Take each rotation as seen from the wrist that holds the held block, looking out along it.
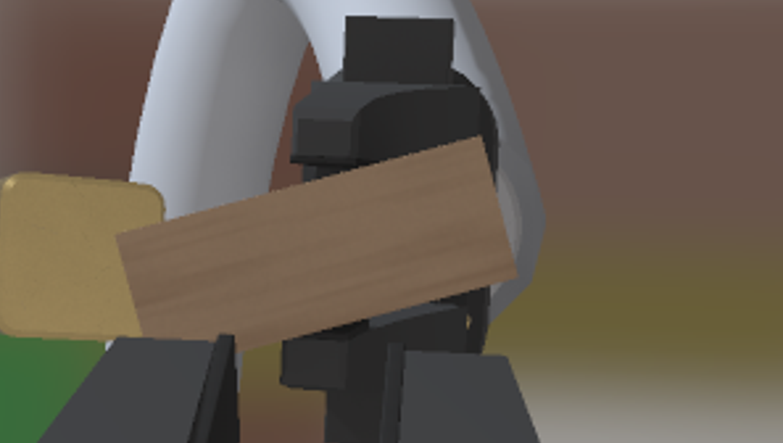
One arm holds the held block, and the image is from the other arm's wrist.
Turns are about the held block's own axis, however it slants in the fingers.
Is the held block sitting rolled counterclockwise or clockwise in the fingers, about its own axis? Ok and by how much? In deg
18° clockwise
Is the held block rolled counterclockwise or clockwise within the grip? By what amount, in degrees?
18° clockwise
